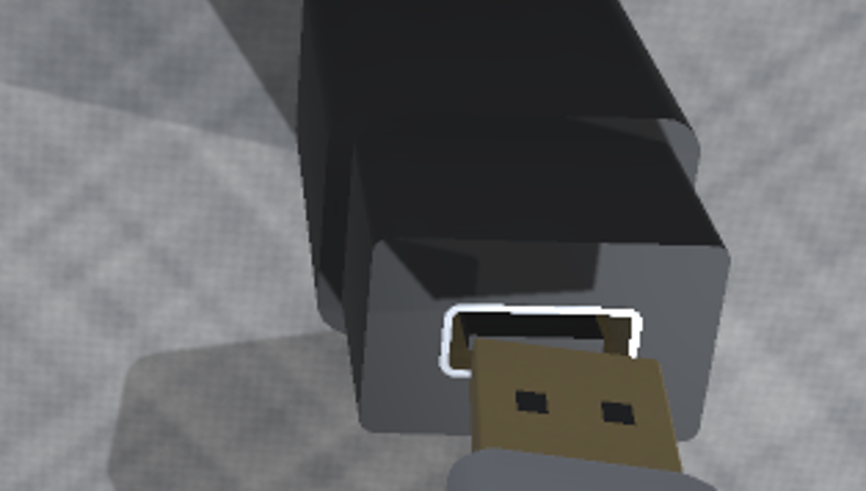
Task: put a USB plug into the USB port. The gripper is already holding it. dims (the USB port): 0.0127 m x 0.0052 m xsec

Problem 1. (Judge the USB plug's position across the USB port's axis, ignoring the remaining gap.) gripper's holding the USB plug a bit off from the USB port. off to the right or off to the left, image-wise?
to the right

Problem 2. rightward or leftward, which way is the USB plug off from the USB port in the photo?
rightward

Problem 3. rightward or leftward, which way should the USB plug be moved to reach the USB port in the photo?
leftward

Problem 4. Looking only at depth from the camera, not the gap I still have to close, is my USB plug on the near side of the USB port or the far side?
It's on the near side.

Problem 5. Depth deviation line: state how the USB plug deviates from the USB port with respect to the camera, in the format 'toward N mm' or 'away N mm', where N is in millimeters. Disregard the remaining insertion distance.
toward 2.0 mm

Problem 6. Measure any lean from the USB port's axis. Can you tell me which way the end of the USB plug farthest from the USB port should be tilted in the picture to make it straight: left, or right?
Right

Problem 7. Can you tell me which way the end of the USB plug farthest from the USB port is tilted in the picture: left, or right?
Left

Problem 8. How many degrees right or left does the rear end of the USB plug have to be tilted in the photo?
7.7° right.
